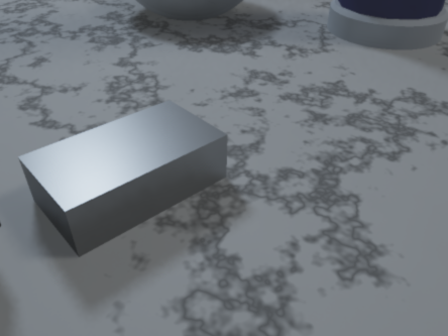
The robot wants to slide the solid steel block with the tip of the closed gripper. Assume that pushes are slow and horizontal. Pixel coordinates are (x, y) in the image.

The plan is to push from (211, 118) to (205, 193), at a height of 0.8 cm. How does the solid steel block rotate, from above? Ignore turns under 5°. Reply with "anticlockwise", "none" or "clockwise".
clockwise
